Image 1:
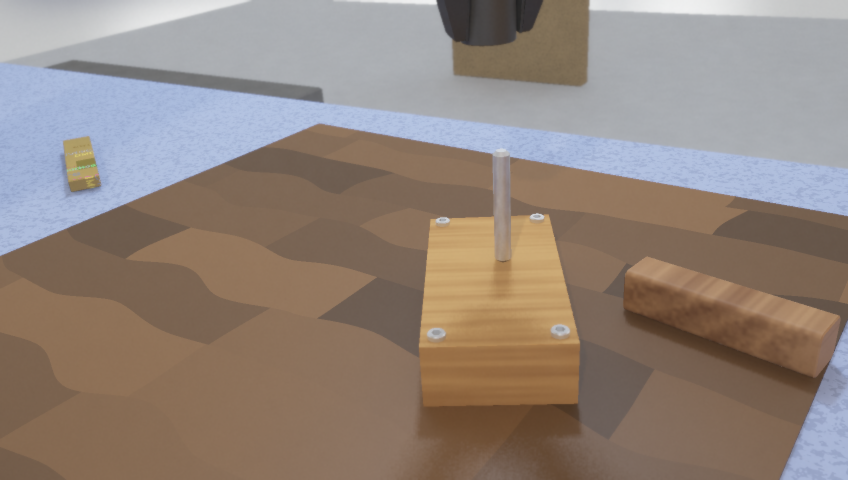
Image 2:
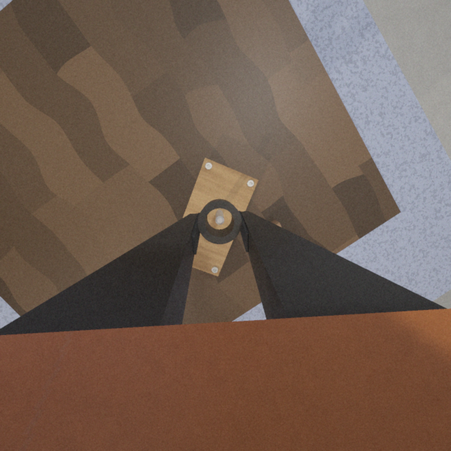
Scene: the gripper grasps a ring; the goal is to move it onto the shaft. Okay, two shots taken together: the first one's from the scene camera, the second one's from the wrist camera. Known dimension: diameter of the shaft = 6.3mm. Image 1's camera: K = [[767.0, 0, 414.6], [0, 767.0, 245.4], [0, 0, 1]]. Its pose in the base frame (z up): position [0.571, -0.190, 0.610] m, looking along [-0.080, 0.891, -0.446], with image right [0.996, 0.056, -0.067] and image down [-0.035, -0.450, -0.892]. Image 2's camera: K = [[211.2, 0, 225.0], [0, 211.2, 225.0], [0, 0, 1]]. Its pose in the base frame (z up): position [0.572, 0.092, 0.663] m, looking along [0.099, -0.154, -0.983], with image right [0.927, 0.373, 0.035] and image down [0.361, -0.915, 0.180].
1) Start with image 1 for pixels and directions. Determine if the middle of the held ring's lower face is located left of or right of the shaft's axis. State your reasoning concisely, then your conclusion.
Leading end at (488, 40), shaft at (501, 150)
Gap along the axis ≈ 37.3 mm
Pushed straight on, it lands at (490, 144)
Its miss has a component of 10.0 px left
Scale that way ≈ 2.8 px/mm
Offset = 10.0 / 2.8 = 3.6 mm
Final answer: left
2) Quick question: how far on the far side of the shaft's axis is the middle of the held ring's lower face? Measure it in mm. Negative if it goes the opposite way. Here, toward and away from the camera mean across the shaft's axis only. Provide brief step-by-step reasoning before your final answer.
Leading end at (488, 40), shaft at (501, 150)
Gap along the axis ≈ 37.3 mm
Pushed straight on, it lands at (490, 144)
Its miss has a component of 6.5 px away from the camera
Scale that way ≈ 0.94 px/mm
Offset = 6.5 / 0.94 = 6.9 mm
Final answer: +6.9
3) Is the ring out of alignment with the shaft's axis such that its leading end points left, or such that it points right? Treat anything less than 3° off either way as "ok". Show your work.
Leading end at (488, 40)
10 mm back along its center line: (487, 10)
If it were straight, that would be at (487, 10)
The difference has a component of 0.1 px left
At about 2.99 px/mm, that's 0.1 / 2.99 = 0.0 mm
Its rear end leans asin(0.0 / 10) = 0° that way
Final answer: ok
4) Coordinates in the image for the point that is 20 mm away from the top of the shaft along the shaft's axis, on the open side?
(500, 95)
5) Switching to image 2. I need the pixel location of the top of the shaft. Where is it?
(219, 220)
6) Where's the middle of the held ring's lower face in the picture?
(219, 217)
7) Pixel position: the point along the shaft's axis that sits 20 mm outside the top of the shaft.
(220, 226)
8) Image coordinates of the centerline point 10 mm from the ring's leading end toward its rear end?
(219, 220)
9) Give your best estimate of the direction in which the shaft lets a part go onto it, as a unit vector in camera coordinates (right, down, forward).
[-0.03, -0.18, 0.98]
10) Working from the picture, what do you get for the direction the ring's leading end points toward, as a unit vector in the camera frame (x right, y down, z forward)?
[-0.04, -0.17, 0.99]
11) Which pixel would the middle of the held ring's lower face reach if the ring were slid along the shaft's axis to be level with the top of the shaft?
(219, 209)
